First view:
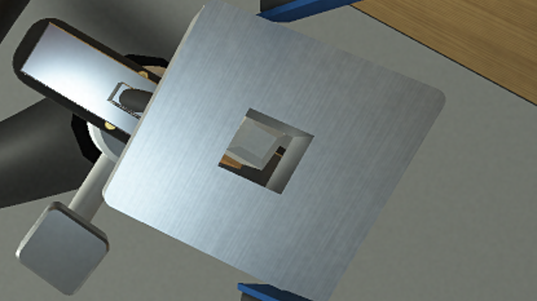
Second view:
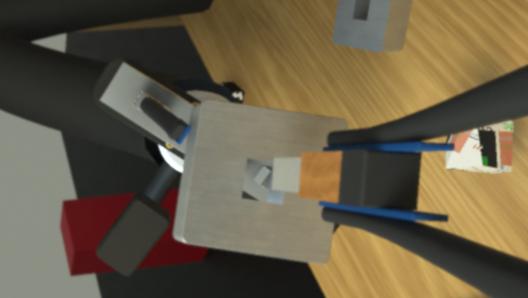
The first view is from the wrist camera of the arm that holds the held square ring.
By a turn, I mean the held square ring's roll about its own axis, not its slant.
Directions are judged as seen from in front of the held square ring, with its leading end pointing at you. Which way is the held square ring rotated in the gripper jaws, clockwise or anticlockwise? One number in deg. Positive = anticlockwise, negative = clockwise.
24
